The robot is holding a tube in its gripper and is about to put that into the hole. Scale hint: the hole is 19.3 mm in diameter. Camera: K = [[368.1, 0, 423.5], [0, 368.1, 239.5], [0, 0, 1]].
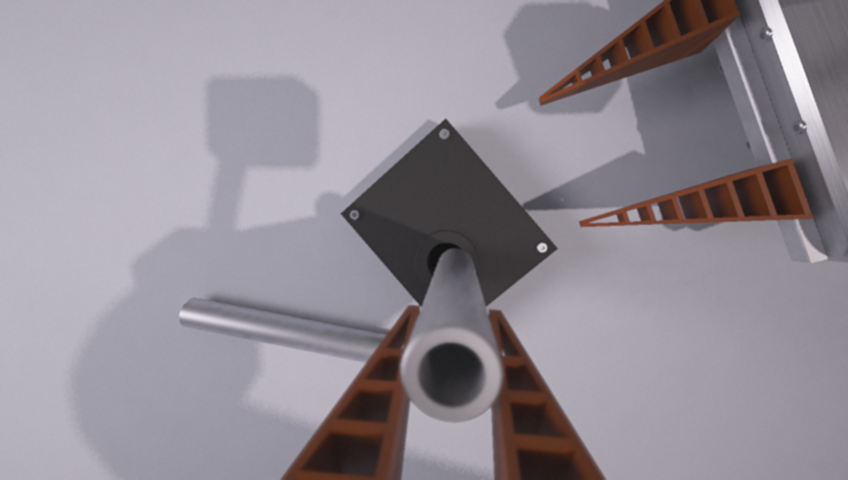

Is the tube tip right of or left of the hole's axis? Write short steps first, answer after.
Tip at (455, 265), hole at (446, 262)
Gap along the axis ≈ 1.1 mm
Pushed straight in, it lands at (455, 265)
Its miss has a component of 9.1 px right
Scale that way ≈ 2.09 px/mm
Offset = 9.1 / 2.09 = 4.4 mm
=> Right
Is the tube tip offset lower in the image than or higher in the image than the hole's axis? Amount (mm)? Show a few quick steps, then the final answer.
Tip at (455, 265), hole at (446, 262)
Gap along the axis ≈ 1.1 mm
Pushed straight in, it lands at (455, 265)
Its miss has a component of 2.9 px down in the image
Scale that way ≈ 2.07 px/mm
Offset = 2.9 / 2.07 = 1.4 mm
=> Lower, 1.4 mm
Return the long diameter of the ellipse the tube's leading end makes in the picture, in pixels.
35 px
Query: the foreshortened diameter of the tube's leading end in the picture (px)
34 px
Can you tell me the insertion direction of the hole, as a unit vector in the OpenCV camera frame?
[0.09, -0.08, 0.99]
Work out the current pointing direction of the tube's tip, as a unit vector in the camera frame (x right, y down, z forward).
[0.09, -0.08, 0.99]
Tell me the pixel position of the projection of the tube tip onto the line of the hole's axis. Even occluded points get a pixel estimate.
(446, 262)
